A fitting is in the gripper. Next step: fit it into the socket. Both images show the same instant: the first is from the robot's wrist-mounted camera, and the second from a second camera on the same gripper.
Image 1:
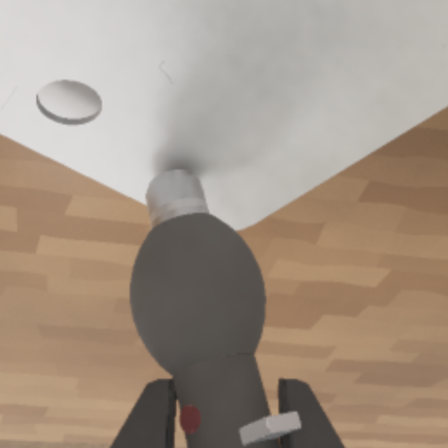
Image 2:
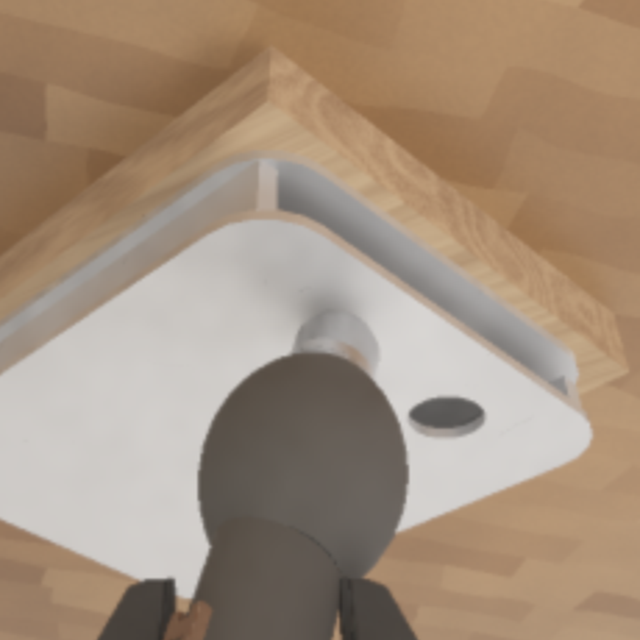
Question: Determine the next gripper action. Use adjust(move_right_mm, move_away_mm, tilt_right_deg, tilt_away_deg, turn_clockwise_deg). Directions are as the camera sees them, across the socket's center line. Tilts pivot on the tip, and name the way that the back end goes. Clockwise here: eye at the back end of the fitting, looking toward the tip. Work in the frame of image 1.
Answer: adjust(-18.8, -16.8, -14, -9, 0)
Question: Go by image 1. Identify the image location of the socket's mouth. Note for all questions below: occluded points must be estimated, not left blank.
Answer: [69, 103]
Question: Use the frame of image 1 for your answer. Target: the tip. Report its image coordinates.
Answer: [171, 181]
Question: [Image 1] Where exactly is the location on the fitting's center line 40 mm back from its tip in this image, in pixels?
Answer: [227, 418]
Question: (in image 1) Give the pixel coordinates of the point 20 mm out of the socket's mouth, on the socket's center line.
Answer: [49, 205]
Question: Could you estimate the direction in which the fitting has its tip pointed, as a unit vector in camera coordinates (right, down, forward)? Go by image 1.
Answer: [-0.26, -0.78, 0.57]
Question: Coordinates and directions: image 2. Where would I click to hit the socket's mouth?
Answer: [446, 417]
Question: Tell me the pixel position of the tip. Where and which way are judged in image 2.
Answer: [340, 336]
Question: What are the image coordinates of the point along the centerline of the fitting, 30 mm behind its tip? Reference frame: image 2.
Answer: [283, 542]
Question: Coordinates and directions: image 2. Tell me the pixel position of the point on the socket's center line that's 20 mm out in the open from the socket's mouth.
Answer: [462, 565]
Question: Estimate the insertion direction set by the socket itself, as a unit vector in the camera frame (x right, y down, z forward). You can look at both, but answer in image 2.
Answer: [0.04, -0.65, 0.76]
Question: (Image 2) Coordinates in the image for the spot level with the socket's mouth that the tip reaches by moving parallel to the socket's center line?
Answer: [340, 327]
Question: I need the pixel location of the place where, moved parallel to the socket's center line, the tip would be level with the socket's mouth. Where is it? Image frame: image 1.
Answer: [171, 175]
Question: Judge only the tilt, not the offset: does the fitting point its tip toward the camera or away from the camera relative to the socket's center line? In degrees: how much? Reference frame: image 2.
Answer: away, 12.8°
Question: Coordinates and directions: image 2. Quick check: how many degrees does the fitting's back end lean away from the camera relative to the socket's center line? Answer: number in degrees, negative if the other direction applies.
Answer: -12.8
